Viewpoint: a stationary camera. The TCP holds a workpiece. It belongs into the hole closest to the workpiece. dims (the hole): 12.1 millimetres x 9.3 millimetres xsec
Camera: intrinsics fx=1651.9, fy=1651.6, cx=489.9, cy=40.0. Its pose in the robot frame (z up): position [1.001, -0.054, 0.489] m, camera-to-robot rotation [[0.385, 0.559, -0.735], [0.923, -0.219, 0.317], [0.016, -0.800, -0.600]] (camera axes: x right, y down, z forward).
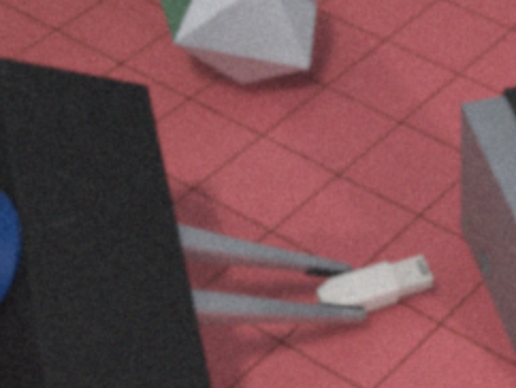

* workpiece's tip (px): (427, 270)
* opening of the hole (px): (484, 260)
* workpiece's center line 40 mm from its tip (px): (333, 299)
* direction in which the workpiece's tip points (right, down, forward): [0.92, -0.24, 0.32]
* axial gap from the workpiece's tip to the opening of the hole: 23 mm
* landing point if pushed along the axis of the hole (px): (482, 258)
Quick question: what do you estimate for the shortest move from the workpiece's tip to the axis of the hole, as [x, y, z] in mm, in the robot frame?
[3.1, -0.3, 1.8]
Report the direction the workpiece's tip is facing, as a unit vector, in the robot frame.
[-0.02, 1.00, 0.01]
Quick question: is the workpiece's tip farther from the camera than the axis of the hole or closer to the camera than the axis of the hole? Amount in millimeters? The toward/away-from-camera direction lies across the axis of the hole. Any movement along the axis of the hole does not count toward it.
Unclear from this view: probably between 2 mm closer and 14 mm farther. A closer look or another angle would help.
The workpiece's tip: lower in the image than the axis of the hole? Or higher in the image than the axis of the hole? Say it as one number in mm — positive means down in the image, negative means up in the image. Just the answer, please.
-1
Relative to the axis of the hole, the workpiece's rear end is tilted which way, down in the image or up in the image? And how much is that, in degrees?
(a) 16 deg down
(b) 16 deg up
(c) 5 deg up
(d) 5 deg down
d
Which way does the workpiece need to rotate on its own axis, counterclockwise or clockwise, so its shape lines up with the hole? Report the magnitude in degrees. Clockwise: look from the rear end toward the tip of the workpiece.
Unclear from this view: probably between 12 deg clockwise and 23 deg counterclockwise. I'd look again from closer, or from another side.
